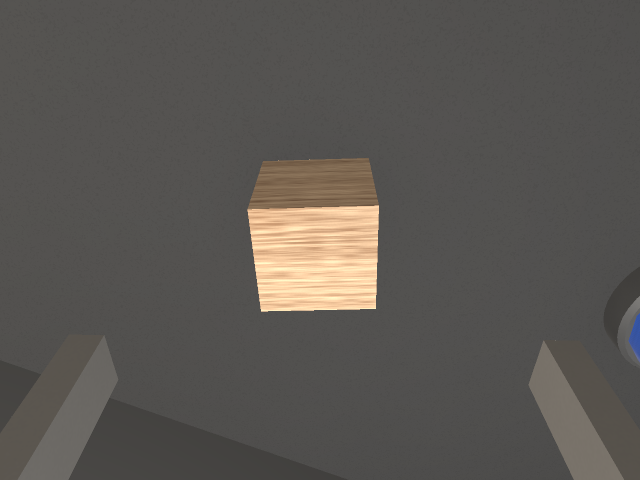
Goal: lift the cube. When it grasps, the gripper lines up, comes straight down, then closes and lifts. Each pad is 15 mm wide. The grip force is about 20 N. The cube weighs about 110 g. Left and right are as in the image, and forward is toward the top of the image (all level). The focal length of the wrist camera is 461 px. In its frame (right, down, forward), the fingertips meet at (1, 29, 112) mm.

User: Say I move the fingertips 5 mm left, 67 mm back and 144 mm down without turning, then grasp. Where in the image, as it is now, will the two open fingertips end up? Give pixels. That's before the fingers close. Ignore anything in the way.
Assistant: (227, 261) and (403, 263)

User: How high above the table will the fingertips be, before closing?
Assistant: 13 mm

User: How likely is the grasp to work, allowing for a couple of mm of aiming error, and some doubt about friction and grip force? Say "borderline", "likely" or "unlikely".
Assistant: likely
